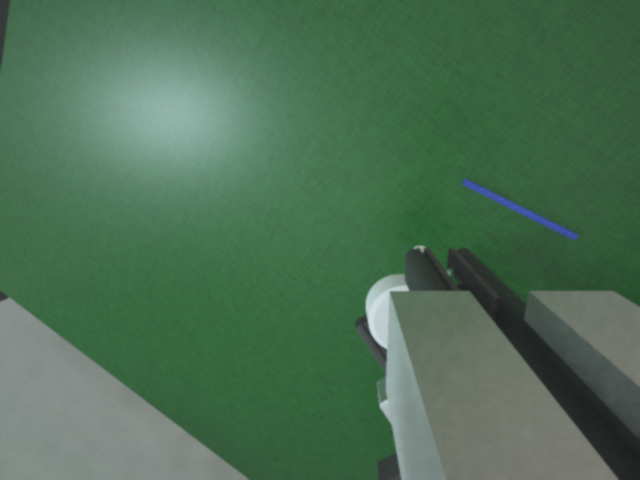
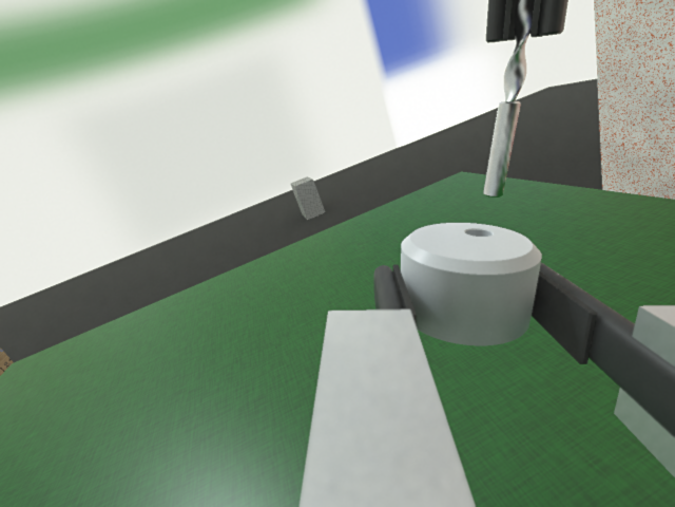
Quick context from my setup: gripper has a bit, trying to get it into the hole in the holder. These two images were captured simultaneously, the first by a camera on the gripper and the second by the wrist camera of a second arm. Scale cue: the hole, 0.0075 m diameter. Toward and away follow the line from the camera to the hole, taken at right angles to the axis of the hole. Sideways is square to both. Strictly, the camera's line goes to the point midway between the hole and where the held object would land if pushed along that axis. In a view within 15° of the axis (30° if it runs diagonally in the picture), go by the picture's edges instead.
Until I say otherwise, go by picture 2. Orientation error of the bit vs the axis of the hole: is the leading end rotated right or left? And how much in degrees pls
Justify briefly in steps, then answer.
Leading end at (492, 195)
50 mm back along its center line: (521, 41)
If it were straight, that would be at (511, 42)
The difference has a component of 10.0 px right
At about 3.46 px/mm, that's 10.0 / 3.46 = 2.9 mm
Its back end leans asin(2.9 / 50) = 3° that way, so its leading end points left
Answer: left, 3°
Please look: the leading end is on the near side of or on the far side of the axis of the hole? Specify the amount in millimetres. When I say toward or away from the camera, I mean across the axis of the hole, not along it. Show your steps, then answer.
Picture 2: leading end at (492, 195), hole at (478, 232)
Picture 1: leading end at (400, 238), hole at (407, 308)
Let g be the gap along the axis, d the offset away from picture 2's camera, and s the offset to the right in picture 2
s ≈ 3.0 mm
In picture 2 it looks 14.0 mm out along the axis: 0.95 g + 0.3 d = 14.0
In picture 1 it looks -30.3 mm out along the axis: 0.41 g - 0.89 d + 0.21 s = -30.3
Solving: g = 3.3 mm, d = 36.3 mm
Answer: far side, 36.3 mm
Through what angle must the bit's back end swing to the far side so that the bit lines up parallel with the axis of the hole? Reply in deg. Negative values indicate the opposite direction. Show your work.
Leading end at (492, 195)
50 mm back along its center line: (521, 41)
If it were straight, that would be at (511, 42)
The difference has a component of 0.5 px to the near side
At about 0.5 px/mm, that's 0.5 / 0.5 = 1.0 mm
Its back end leans asin(1.0 / 50) = 1° that way, so its leading end points to the far side
Answer: 1
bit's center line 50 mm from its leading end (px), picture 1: (435, 267)
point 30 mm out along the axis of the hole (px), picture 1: (421, 336)
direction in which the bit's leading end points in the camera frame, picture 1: [0.00, -0.19, 0.98]
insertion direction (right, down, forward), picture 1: [0.06, -0.19, 0.98]
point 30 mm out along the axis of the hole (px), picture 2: (490, 123)
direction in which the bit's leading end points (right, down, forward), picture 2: [-0.01, 0.92, 0.40]
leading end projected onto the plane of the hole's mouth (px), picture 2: (491, 204)
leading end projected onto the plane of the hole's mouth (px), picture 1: (399, 237)
